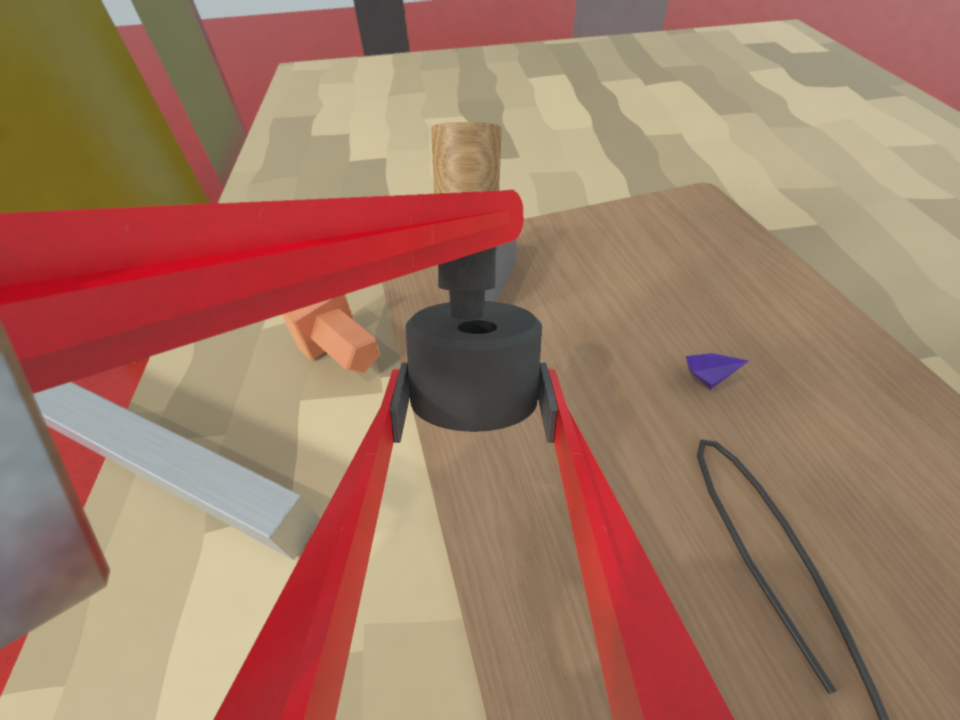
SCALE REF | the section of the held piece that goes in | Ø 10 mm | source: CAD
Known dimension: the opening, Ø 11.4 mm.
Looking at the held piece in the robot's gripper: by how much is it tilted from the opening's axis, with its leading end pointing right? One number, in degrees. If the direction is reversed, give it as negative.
0
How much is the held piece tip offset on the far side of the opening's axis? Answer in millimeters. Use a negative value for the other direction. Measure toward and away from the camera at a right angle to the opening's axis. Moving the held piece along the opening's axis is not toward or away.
+0.9
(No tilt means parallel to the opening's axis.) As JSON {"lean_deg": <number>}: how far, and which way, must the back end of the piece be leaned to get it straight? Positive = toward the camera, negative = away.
{"lean_deg": 6}
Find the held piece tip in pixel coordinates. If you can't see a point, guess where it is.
[467, 315]
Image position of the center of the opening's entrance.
[477, 326]
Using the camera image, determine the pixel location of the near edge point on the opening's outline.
[477, 333]
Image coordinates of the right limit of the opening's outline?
[497, 326]
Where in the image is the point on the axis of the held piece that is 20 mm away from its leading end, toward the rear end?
[466, 243]
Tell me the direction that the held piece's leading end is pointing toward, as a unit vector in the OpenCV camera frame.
[0.00, 0.95, 0.31]
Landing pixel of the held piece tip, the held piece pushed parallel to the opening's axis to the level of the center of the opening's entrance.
[467, 325]
